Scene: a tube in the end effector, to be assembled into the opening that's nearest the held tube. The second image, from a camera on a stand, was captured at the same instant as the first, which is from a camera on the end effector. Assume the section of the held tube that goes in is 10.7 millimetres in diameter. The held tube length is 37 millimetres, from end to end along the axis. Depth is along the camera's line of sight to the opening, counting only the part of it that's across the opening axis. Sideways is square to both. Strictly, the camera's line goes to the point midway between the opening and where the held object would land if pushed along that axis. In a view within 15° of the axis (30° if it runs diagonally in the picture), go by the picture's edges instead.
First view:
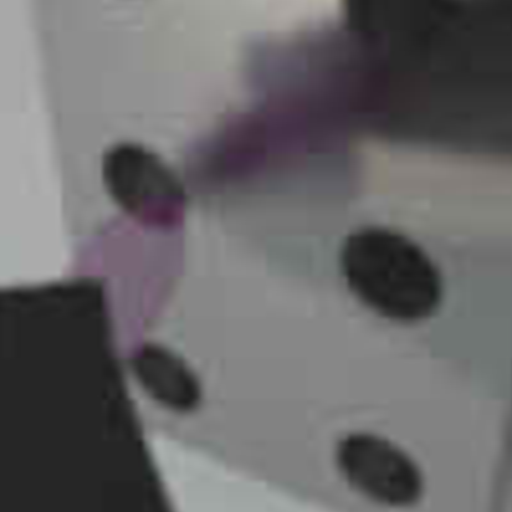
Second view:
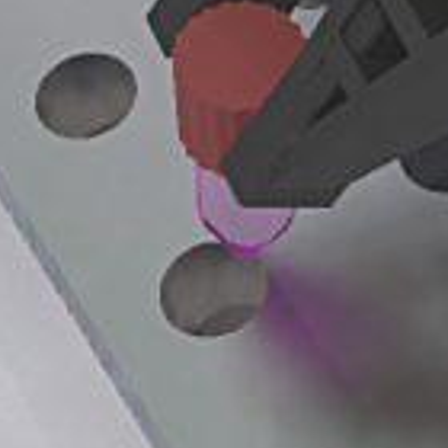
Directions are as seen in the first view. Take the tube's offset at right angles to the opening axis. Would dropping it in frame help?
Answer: No

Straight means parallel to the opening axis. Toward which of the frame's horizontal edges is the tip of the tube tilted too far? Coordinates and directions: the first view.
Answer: Toward the top edge

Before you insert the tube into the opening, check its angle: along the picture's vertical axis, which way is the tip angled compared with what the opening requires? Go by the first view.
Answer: Up

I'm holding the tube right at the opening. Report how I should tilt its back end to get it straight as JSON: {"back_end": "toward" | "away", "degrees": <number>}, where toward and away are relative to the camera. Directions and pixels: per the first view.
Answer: {"back_end": "away", "degrees": 5}

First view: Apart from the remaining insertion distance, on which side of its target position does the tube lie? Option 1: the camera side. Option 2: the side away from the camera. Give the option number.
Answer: 1

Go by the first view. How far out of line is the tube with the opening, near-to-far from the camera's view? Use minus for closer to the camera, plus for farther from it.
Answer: -4 mm
